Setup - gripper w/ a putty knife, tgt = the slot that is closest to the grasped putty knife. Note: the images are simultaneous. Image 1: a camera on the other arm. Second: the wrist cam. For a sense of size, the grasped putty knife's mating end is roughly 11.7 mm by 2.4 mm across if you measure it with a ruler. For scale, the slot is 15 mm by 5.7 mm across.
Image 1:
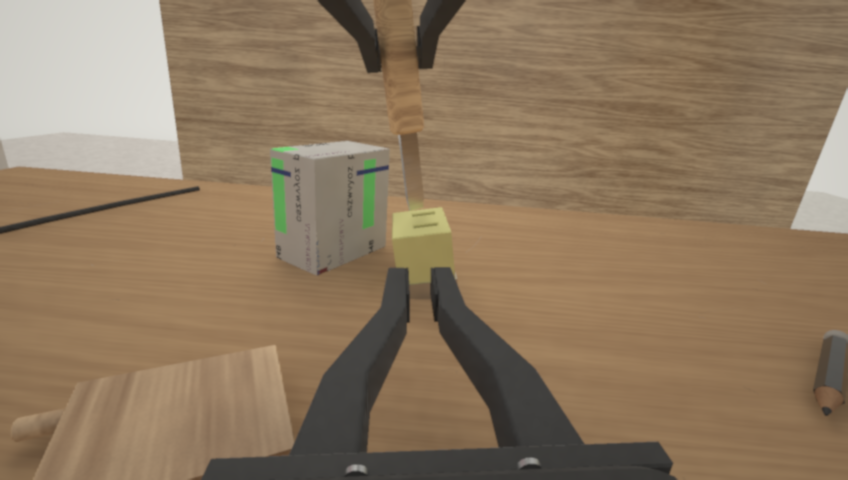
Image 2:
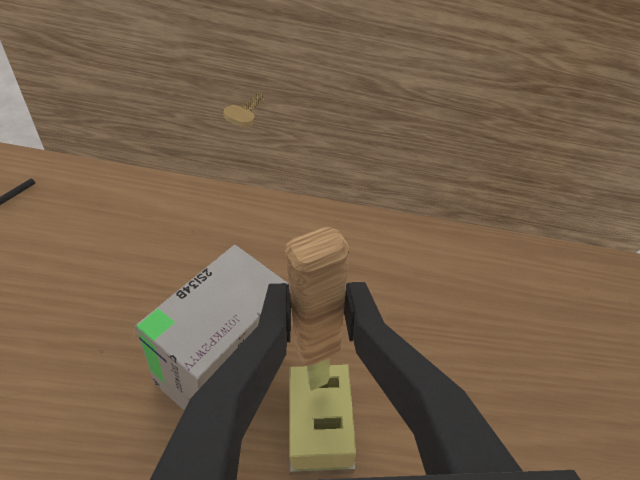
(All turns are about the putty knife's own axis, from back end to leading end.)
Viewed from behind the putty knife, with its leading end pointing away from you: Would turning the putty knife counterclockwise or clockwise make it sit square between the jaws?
clockwise

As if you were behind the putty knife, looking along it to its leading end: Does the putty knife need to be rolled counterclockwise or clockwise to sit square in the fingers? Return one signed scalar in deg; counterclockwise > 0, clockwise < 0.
-23.6

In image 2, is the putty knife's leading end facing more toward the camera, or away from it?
away

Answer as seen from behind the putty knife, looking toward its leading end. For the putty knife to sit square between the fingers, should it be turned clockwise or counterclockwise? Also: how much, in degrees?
clockwise, 23.6°
